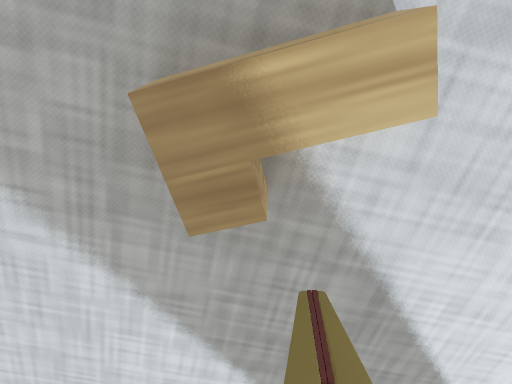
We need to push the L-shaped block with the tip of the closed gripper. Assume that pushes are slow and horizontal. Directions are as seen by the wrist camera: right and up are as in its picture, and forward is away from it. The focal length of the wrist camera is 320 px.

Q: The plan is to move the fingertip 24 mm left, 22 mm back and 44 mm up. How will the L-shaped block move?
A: It slides, and turns clockwise by about 15° (seen from above).
